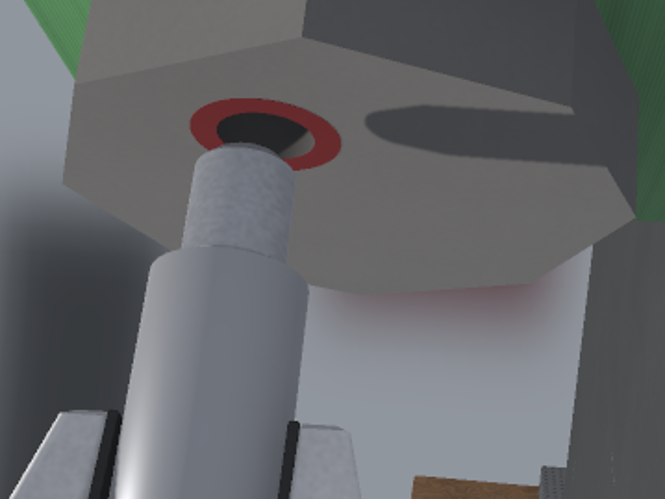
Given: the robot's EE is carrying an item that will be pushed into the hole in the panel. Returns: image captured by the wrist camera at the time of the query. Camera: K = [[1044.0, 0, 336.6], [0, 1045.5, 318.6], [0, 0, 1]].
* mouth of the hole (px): (265, 136)
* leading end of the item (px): (247, 161)
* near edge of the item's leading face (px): (250, 143)
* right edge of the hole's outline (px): (314, 144)
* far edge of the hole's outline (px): (262, 157)
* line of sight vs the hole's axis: 63°
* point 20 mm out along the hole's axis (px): (241, 310)
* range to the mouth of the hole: 11.6 cm
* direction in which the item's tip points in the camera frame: [0.09, -0.92, 0.39]
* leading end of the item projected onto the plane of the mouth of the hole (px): (254, 116)
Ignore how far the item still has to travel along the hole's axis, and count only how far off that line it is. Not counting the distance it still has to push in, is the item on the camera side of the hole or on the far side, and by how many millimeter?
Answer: On the camera side, 4 mm.
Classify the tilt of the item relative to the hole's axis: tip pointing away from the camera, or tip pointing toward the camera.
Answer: away
